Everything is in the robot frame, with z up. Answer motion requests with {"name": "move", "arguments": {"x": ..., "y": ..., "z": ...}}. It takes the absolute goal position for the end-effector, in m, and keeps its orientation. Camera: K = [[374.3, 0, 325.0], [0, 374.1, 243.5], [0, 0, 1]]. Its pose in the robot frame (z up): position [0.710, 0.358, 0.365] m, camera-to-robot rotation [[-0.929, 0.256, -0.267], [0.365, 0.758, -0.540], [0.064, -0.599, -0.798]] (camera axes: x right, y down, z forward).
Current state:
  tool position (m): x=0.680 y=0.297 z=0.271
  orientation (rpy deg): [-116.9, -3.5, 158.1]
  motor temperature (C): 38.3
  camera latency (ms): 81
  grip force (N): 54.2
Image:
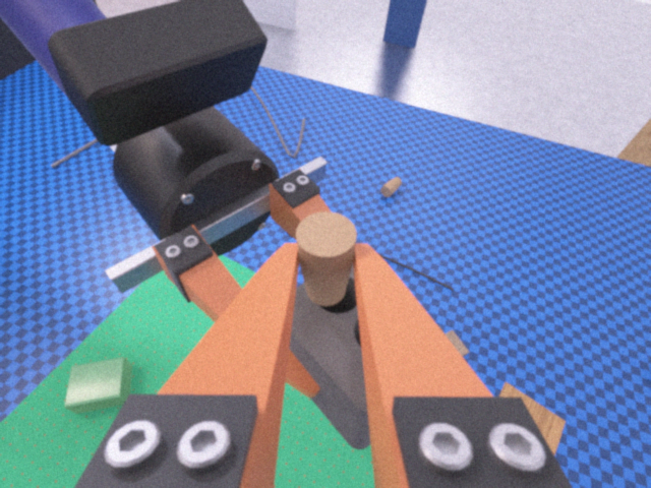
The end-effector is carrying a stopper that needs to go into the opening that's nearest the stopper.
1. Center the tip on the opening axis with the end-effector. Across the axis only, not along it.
{"name": "move", "arguments": {"x": 0.675, "y": 0.297, "z": 0.271}}
